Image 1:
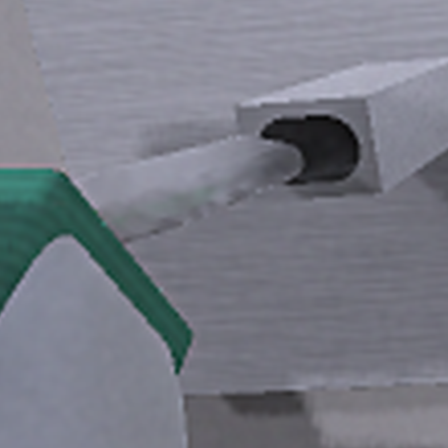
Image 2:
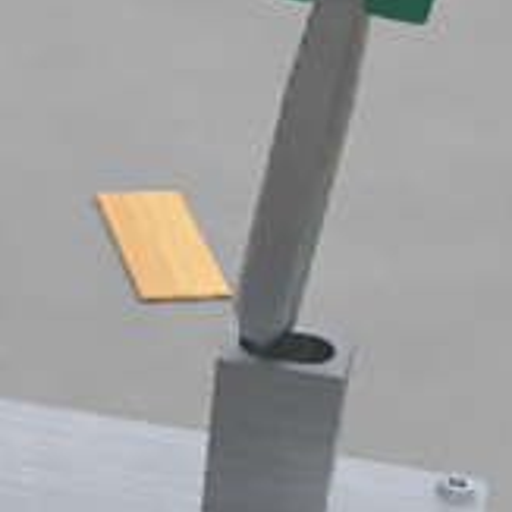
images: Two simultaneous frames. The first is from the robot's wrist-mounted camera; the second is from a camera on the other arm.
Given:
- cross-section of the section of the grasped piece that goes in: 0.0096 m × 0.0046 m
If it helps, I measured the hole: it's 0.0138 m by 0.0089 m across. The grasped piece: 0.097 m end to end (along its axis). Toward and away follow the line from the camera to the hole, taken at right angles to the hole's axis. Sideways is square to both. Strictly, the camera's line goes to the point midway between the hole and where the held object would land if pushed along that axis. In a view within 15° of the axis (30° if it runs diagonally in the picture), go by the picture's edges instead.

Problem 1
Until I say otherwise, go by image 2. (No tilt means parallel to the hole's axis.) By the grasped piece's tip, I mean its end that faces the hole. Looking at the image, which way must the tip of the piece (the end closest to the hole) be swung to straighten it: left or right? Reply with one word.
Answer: right
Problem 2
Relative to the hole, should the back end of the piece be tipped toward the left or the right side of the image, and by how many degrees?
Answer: Toward the left side, 7 degrees
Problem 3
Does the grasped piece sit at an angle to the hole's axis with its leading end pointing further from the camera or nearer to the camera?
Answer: nearer
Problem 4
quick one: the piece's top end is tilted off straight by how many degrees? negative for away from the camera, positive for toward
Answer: -4°
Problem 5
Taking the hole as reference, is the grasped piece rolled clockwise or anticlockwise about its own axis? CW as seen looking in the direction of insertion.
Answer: clockwise
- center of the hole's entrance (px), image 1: (308, 150)
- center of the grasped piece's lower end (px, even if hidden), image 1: (276, 153)
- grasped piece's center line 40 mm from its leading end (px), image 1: (108, 209)
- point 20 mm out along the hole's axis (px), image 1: (228, 188)
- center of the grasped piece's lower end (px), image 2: (257, 338)
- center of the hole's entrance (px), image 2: (286, 346)
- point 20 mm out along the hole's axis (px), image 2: (302, 215)
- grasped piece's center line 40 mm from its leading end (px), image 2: (327, 64)
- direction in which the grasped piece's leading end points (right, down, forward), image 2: [-0.20, 0.83, 0.52]
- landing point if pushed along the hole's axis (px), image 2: (257, 341)
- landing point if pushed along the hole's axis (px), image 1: (278, 153)
